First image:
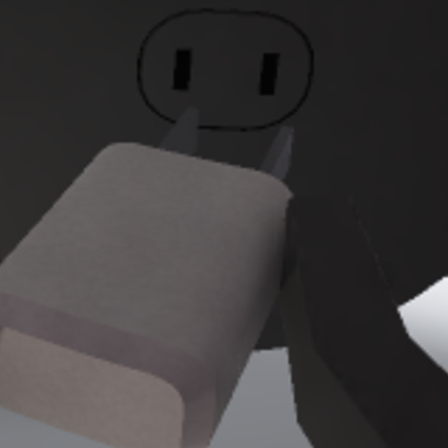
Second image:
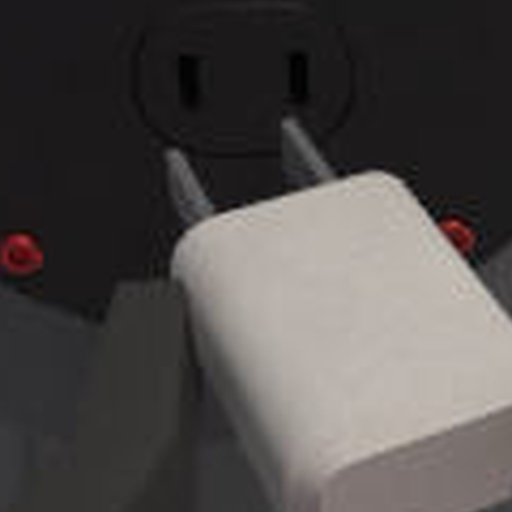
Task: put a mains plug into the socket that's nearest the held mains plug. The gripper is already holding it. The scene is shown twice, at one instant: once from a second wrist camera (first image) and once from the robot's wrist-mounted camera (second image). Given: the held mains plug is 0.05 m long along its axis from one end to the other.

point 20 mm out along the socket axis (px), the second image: (240, 174)
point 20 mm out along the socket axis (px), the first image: (232, 152)
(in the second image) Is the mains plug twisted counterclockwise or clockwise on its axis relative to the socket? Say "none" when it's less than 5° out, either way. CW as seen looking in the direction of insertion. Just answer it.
none
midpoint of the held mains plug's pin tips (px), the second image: (231, 157)
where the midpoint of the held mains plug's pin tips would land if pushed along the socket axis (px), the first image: (233, 72)
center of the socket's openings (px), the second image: (243, 81)
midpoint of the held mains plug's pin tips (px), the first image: (239, 136)
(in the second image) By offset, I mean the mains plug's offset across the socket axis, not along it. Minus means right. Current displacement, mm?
1.1 mm
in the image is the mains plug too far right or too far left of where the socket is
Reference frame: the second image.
too far left
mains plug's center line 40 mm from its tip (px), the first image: (117, 330)
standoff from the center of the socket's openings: 16.4 mm
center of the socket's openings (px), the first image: (225, 72)
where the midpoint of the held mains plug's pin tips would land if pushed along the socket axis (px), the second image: (234, 81)
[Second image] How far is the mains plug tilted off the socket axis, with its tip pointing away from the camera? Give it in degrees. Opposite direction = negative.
-1
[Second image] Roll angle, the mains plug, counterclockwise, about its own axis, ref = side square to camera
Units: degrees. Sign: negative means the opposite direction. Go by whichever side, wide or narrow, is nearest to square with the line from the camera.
-20
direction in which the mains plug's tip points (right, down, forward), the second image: [-0.41, -0.41, 0.81]
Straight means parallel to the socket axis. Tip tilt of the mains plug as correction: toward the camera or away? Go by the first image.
As correction, the tip should be tilted 7° toward the camera.
